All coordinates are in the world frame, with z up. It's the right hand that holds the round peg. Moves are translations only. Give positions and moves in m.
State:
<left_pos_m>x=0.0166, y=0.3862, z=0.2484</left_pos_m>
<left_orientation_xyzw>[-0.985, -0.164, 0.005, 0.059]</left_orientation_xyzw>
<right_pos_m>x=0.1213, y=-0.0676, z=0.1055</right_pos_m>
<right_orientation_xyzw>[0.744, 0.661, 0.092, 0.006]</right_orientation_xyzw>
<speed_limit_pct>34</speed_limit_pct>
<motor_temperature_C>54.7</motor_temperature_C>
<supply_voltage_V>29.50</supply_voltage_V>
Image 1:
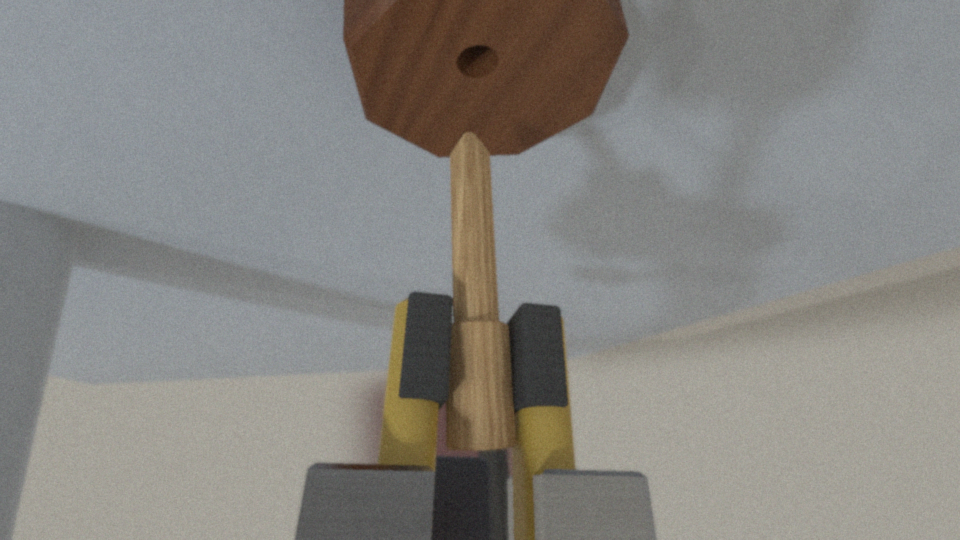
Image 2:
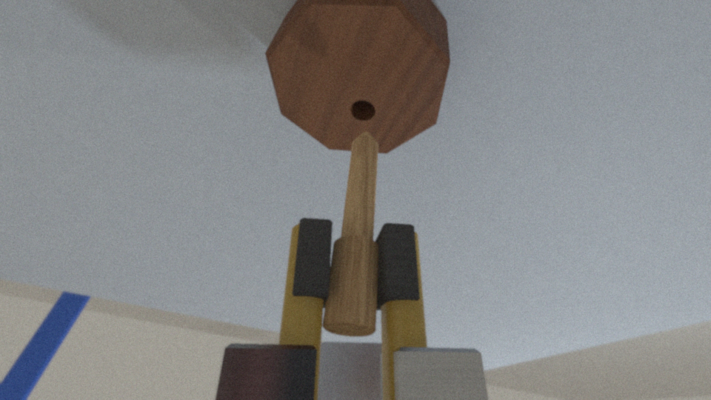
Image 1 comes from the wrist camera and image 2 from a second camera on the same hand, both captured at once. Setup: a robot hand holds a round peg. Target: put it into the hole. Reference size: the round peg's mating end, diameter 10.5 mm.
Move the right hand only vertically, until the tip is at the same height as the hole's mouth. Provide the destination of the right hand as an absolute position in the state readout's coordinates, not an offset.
x=0.1213, y=-0.0676, z=0.0846
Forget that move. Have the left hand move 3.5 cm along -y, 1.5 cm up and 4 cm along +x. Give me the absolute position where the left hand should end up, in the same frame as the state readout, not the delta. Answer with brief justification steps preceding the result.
Now at x=0.0166, y=0.3862, z=0.2484
Move by x=0.0400, y=-0.0350, z=0.0150
x: 0.0166 + 0.0400 = 0.0566
y: 0.3862 - 0.0350 = 0.3512
z: 0.2484 + 0.0150 = 0.2634
Answer: x=0.0566, y=0.3512, z=0.2634
